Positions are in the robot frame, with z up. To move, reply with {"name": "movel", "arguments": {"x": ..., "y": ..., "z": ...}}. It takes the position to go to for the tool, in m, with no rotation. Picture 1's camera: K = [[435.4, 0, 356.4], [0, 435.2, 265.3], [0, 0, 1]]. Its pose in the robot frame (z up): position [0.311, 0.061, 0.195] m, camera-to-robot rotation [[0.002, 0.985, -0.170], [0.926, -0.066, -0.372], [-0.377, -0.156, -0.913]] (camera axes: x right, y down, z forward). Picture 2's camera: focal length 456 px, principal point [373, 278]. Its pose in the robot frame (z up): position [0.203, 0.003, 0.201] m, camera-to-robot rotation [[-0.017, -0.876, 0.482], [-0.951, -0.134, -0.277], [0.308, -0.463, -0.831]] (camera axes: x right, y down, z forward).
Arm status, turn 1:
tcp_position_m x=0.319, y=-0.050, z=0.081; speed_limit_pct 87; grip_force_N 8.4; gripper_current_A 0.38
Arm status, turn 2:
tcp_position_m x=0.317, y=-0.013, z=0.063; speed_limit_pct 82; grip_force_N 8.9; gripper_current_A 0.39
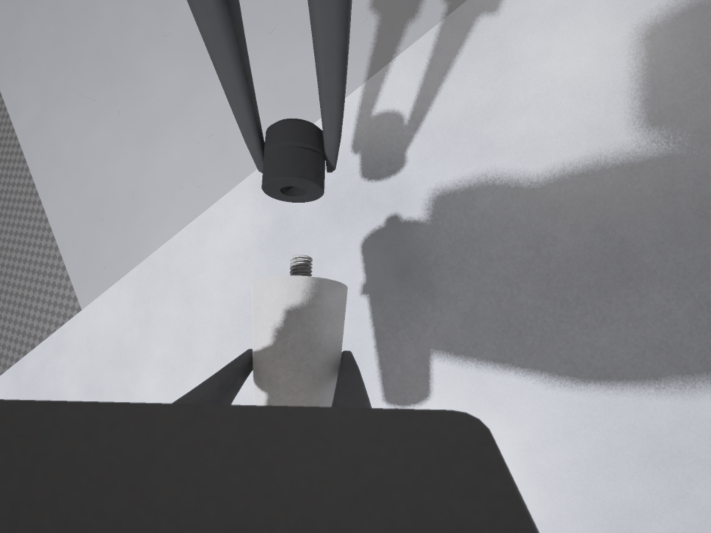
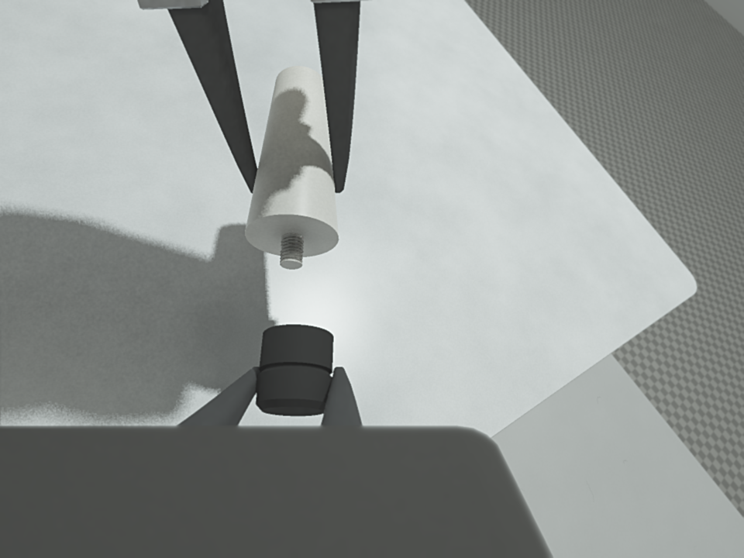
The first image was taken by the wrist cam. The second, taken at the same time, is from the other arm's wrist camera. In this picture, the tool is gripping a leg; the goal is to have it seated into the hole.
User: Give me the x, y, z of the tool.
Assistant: x=0.317, y=-0.013, z=0.063
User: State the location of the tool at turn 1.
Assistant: x=0.319, y=-0.050, z=0.081
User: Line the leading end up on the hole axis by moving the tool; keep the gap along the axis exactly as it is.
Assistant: {"name": "movel", "arguments": {"x": 0.317, "y": -0.017, "z": 0.064}}
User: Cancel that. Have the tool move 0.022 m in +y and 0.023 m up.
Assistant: {"name": "movel", "arguments": {"x": 0.317, "y": 0.009, "z": 0.086}}
